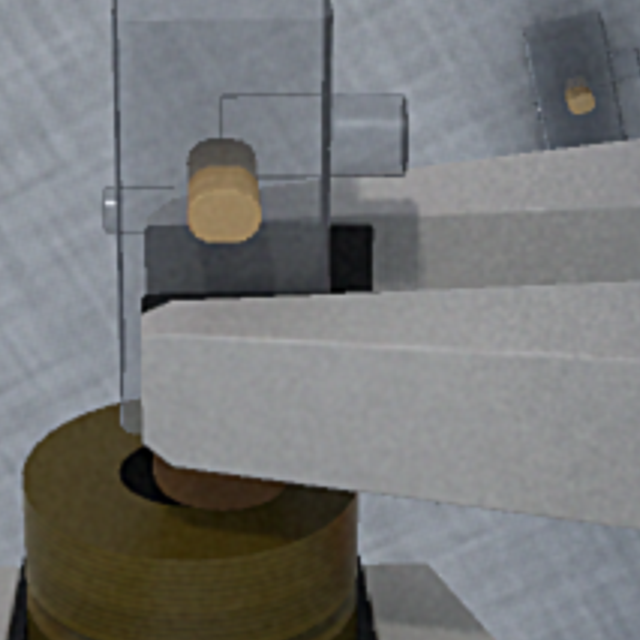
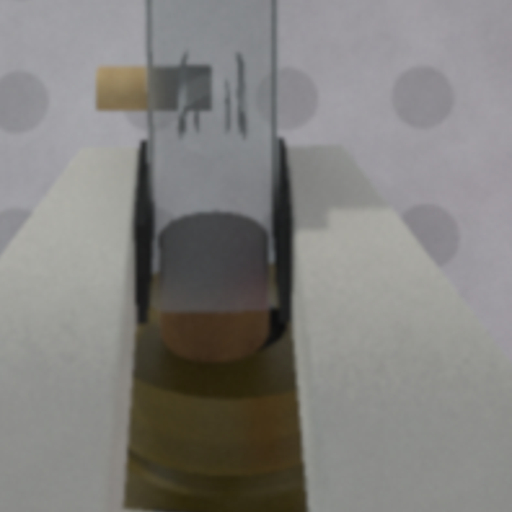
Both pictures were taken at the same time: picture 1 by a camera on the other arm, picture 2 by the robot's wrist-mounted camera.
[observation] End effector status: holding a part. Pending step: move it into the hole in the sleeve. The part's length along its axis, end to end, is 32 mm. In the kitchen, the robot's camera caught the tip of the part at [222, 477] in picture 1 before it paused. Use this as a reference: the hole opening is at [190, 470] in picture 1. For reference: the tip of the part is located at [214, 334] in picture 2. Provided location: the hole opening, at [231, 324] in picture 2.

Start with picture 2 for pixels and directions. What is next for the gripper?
Move the part 1 mm right and 2 mm away from the camera. Then guide it straight in.
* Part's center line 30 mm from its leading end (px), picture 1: [221, 29]
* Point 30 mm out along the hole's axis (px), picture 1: [186, 27]
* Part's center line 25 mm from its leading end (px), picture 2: [211, 47]
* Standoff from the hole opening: 0 mm
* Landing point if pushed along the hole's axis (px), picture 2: [214, 337]
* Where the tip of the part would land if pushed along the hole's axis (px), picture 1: [222, 481]
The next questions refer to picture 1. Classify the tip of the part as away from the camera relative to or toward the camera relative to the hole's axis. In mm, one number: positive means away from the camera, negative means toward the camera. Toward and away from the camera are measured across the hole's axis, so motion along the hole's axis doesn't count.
-1
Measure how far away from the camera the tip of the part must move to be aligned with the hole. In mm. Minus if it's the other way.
1
